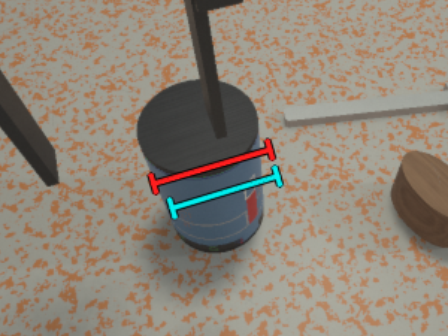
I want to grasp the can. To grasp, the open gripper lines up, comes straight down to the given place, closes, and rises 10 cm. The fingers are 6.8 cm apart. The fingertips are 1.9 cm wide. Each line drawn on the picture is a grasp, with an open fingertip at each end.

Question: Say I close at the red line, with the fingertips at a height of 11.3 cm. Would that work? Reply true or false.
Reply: false
